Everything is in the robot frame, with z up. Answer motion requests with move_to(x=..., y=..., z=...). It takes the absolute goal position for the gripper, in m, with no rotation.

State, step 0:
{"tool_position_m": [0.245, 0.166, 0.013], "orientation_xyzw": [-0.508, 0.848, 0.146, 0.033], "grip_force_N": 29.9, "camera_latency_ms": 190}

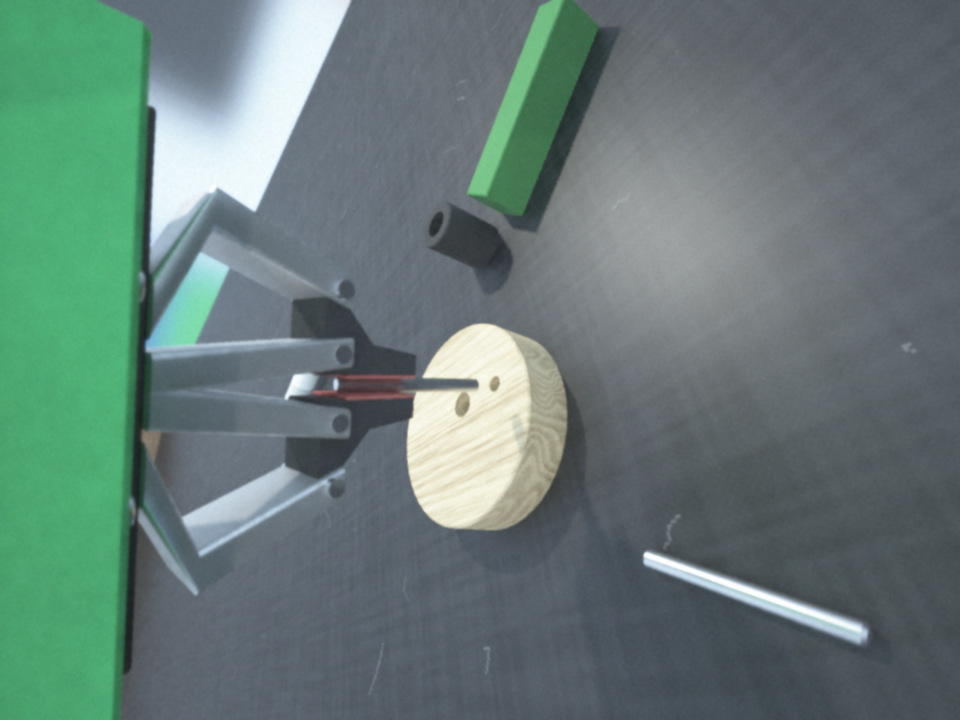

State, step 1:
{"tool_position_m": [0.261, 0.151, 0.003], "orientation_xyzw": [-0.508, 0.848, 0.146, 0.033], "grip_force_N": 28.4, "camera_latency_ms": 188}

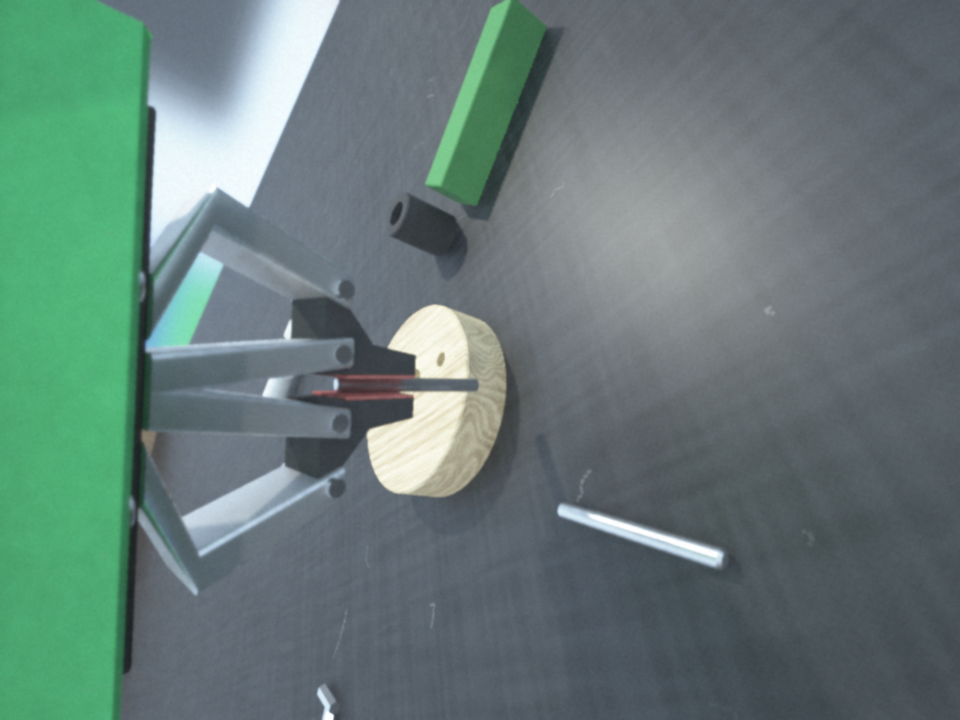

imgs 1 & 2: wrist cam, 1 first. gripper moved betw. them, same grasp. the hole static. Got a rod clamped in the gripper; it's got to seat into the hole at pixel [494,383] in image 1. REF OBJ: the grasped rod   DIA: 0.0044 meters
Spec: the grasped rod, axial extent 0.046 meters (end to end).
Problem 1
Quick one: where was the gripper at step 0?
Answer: [0.245, 0.166, 0.013]
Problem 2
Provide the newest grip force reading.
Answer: 28.4 N
